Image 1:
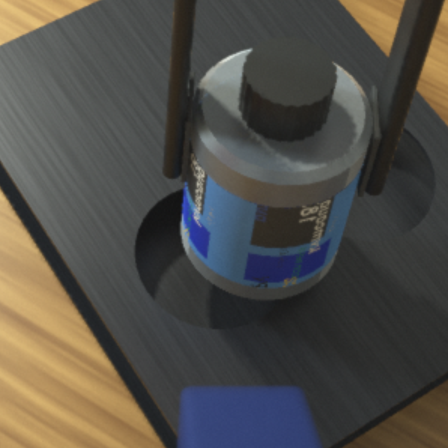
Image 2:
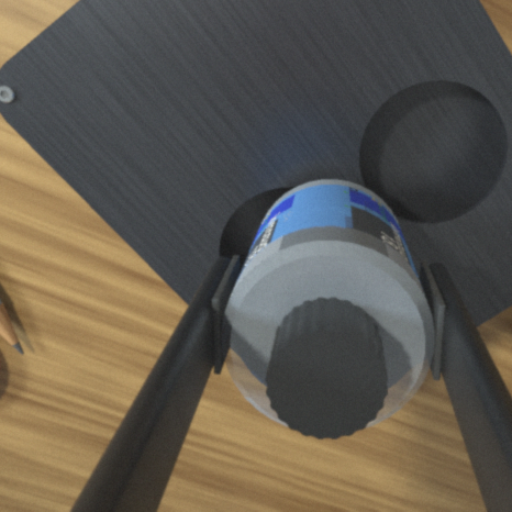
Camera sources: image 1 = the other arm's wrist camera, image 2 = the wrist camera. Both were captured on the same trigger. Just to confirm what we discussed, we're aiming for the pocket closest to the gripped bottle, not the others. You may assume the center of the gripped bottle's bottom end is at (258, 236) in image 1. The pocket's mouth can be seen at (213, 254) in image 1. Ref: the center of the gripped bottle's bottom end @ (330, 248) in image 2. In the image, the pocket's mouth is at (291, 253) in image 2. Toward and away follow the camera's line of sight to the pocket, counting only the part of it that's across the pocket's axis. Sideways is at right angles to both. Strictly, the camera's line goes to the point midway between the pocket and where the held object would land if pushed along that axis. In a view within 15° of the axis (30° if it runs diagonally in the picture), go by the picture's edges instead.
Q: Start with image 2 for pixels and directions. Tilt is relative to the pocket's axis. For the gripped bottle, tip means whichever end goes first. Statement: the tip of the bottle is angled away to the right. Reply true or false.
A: true
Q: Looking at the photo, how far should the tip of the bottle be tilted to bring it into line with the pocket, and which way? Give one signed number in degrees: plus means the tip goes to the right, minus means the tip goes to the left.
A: -4°
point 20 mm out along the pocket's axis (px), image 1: (225, 219)
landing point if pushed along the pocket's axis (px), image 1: (255, 244)
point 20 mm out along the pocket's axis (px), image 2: (291, 291)
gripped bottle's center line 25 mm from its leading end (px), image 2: (329, 286)
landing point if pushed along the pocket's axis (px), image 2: (329, 239)
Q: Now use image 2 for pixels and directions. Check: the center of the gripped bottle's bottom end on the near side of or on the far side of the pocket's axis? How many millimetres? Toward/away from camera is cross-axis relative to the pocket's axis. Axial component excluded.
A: 3.5 mm to the near side
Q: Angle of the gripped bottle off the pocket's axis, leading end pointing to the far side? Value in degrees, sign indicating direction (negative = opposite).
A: 7
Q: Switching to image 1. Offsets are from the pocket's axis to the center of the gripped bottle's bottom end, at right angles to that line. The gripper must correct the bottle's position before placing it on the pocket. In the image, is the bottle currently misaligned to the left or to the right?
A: To the right
